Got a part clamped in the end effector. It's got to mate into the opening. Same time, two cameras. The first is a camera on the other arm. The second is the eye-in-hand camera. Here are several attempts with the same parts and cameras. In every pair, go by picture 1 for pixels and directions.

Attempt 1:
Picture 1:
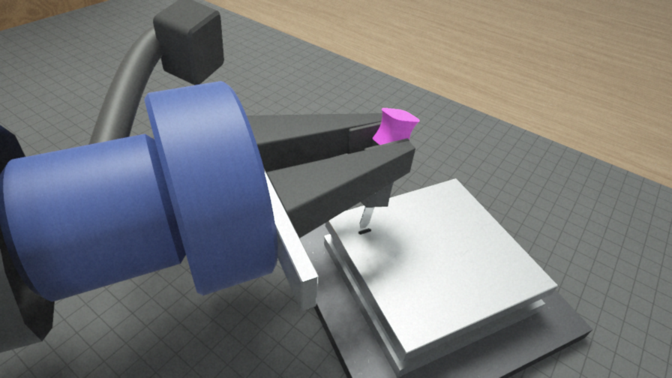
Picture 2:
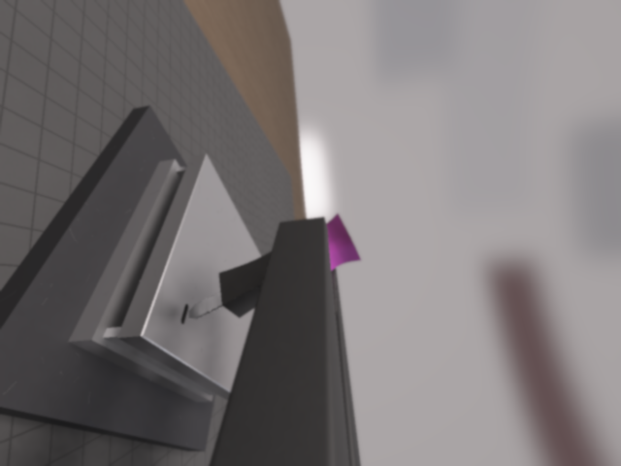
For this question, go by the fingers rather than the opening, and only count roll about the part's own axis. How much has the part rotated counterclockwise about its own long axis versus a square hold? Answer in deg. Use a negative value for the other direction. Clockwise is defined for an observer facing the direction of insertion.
-1.5
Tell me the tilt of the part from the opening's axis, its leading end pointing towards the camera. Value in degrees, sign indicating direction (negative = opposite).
+18.0
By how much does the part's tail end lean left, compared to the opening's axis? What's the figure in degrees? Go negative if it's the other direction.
-8.2
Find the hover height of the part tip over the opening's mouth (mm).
2.4 mm

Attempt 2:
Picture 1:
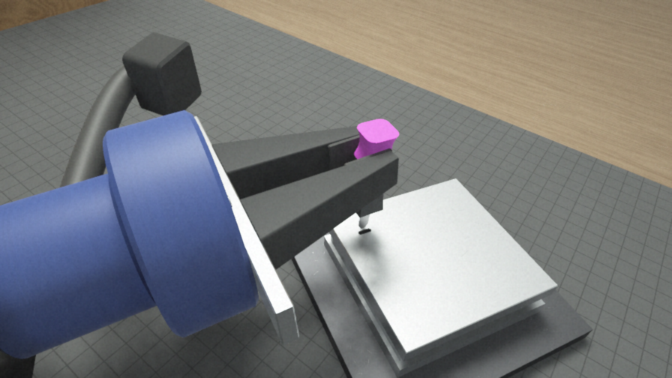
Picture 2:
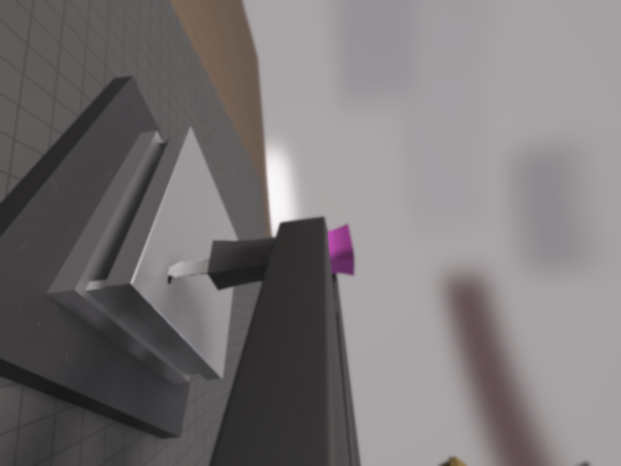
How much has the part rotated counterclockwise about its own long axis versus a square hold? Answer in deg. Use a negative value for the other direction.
+0.2
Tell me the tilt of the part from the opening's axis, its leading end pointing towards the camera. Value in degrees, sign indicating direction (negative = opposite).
0.0
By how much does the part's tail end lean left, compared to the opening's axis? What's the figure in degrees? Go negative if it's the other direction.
0.0
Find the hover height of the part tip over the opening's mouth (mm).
0.4 mm

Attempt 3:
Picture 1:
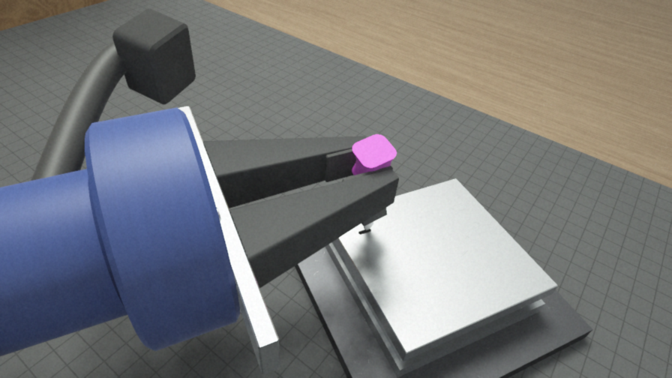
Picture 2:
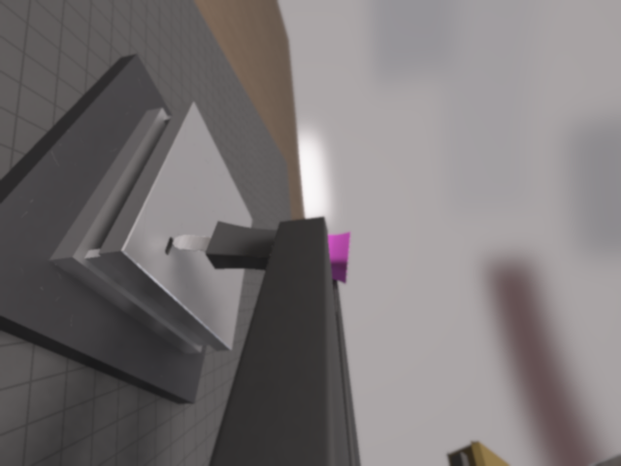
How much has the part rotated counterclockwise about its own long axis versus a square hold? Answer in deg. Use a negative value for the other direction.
+3.6
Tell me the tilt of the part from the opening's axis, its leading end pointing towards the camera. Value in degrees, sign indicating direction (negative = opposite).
-11.7
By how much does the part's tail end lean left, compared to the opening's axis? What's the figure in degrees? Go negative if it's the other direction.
+2.8
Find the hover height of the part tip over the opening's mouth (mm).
1.3 mm
